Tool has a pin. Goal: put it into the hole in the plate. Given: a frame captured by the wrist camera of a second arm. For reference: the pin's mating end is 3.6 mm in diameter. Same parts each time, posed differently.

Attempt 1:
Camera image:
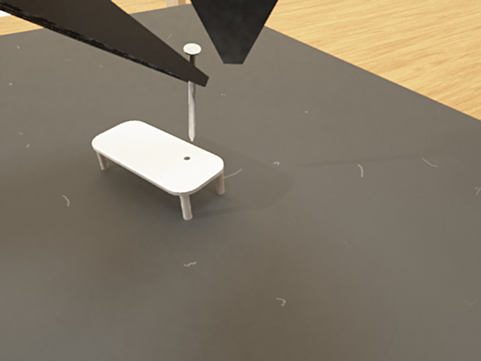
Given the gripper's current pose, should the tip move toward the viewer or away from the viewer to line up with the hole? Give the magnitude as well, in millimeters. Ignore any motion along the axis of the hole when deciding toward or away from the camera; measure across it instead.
4.3 mm toward
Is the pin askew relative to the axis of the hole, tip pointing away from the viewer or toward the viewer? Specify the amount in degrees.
17° away
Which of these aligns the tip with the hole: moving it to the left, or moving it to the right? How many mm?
4.4 mm left
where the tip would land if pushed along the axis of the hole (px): [193, 153]

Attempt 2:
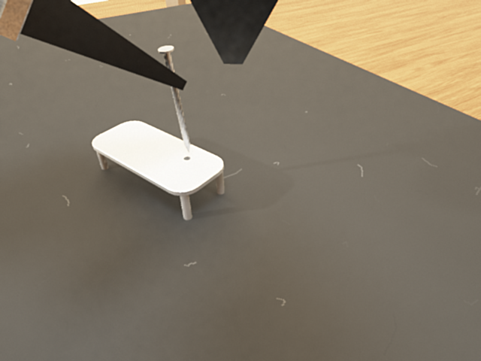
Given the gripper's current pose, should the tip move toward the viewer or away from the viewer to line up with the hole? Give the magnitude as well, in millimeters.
2.6 mm toward
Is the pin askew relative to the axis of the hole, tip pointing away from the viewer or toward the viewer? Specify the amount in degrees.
1° away
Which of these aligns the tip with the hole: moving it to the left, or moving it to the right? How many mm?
1.7 mm left
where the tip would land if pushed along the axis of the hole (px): [189, 155]

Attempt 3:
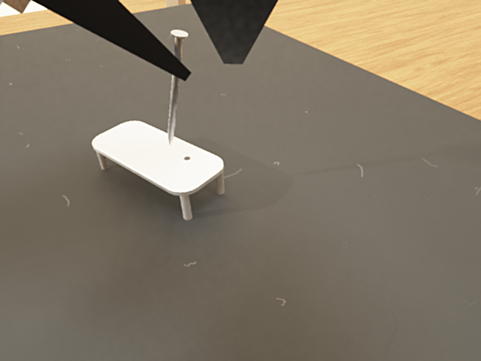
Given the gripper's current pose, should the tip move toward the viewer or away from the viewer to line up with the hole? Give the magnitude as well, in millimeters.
5.3 mm away
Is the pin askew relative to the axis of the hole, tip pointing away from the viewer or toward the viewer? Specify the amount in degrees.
4° away
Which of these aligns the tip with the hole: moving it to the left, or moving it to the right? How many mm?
8.9 mm right
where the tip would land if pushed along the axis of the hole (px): [173, 165]

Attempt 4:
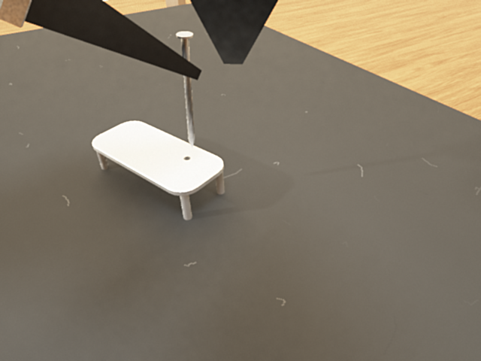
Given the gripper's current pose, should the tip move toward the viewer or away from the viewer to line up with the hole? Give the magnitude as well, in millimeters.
6.8 mm away
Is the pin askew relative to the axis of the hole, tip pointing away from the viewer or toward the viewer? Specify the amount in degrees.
1° away
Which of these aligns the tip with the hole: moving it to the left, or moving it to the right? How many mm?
3.9 mm left
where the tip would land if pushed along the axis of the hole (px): [194, 163]

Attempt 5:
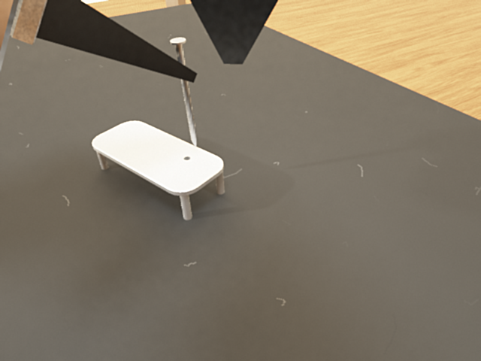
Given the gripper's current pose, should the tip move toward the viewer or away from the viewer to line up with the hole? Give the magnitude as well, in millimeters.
3.0 mm toward
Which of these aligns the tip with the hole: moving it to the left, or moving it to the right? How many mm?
6.1 mm left
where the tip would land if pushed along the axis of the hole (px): [196, 154]

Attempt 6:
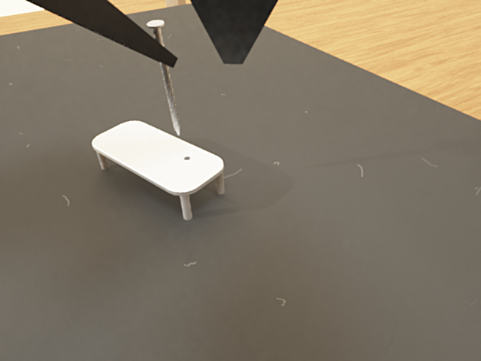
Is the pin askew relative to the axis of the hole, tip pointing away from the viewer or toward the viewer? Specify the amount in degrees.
4° away
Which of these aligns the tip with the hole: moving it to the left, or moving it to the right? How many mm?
2.9 mm right
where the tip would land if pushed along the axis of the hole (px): [182, 158]

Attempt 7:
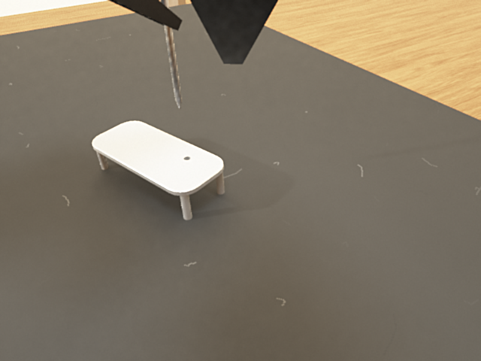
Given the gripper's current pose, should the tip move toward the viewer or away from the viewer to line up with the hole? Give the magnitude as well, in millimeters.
0.0 mm
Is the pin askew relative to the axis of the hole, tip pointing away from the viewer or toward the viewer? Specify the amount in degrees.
0°
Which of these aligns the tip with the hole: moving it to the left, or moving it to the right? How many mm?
0.0 mm
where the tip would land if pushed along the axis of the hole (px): [187, 158]

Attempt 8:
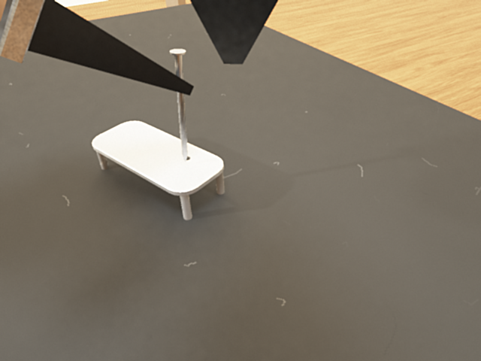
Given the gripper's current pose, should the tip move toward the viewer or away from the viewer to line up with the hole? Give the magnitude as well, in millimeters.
6.3 mm away
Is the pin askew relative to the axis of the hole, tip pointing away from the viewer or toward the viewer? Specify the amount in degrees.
4° toward
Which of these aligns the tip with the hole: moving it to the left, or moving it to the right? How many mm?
1.4 mm right
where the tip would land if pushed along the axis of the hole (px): [185, 164]
